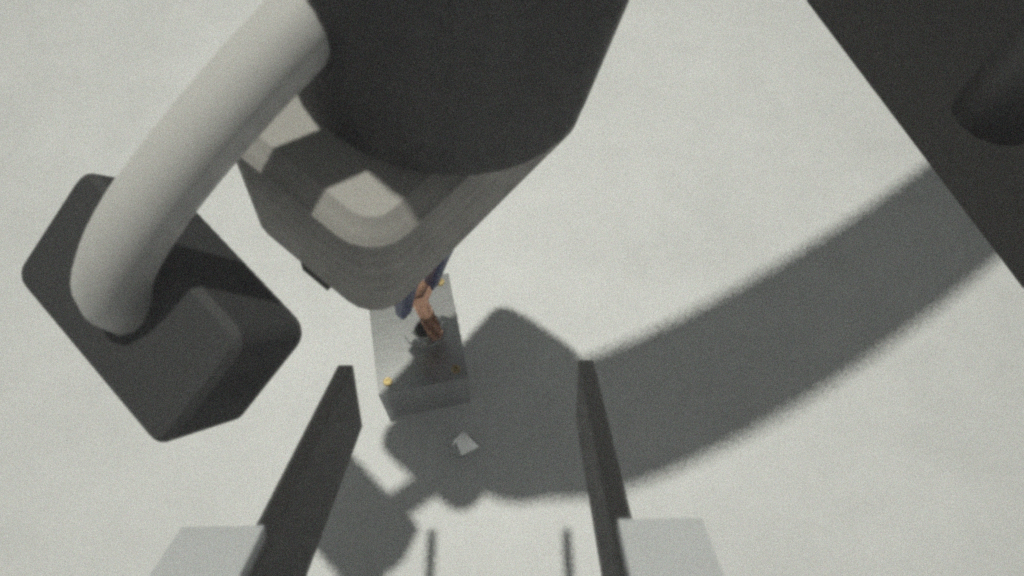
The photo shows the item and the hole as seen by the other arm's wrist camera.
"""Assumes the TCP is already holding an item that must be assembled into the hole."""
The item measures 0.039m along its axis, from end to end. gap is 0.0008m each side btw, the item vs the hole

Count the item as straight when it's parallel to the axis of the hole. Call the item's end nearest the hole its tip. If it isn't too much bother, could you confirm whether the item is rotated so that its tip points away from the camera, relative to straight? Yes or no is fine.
No
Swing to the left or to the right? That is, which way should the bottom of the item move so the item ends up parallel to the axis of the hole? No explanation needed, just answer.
Left
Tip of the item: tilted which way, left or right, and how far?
9° to the right
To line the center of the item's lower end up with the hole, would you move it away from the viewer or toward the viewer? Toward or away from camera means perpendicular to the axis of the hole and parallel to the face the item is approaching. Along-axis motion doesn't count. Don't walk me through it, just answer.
Away
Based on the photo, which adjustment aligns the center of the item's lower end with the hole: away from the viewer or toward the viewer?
Away
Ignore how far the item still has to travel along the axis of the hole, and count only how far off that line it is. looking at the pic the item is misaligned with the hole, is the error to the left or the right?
to the right
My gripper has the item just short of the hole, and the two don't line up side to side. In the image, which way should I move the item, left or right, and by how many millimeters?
Left, 5.4 mm
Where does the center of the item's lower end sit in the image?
(435, 334)
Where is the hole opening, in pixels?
(424, 329)
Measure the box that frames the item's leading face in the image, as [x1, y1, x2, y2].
[428, 328, 443, 340]
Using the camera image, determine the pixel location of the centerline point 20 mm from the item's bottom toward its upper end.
(425, 311)
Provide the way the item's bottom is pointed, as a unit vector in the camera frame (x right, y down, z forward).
[0.17, 0.62, 0.77]
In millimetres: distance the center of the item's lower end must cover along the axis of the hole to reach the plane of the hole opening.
2.3 mm
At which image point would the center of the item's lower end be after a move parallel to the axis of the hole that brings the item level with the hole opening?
(436, 336)
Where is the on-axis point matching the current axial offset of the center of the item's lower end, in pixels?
(423, 327)
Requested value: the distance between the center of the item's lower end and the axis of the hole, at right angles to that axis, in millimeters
7.9
